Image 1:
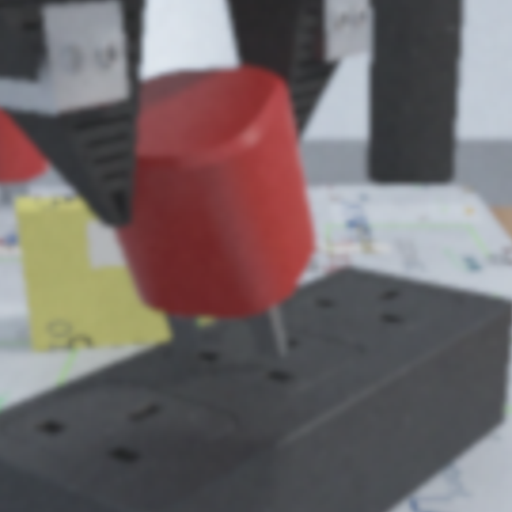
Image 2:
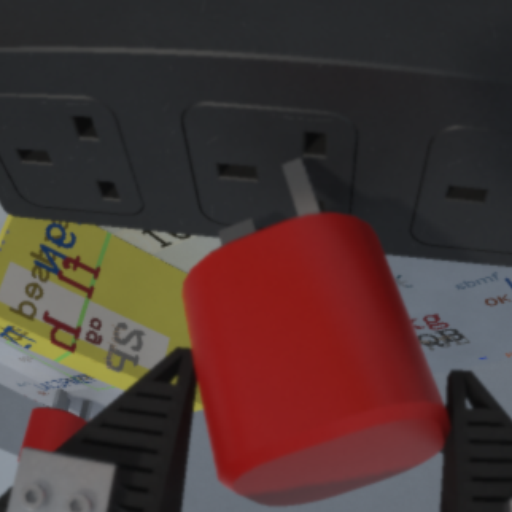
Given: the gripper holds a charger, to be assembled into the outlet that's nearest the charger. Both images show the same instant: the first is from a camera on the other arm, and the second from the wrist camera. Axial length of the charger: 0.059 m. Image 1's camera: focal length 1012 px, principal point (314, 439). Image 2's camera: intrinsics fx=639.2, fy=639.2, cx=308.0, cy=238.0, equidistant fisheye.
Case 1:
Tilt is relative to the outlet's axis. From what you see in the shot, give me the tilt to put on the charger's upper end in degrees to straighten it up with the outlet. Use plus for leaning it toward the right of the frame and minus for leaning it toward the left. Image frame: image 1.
11°

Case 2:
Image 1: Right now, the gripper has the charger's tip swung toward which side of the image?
Right

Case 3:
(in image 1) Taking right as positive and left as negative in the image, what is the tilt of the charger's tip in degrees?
11°

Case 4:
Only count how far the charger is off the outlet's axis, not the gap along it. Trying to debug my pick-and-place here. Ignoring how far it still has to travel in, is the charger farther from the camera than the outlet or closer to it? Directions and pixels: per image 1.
Farther

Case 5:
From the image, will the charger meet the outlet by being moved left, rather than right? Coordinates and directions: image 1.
No

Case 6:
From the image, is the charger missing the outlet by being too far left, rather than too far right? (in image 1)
Yes

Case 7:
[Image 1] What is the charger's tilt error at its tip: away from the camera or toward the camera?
The tip is off by 18° away from the camera.

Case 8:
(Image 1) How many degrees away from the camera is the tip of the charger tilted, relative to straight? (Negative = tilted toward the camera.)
18°

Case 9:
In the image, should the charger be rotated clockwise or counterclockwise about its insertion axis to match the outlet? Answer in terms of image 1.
clockwise

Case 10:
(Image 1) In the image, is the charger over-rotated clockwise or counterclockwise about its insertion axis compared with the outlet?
counterclockwise
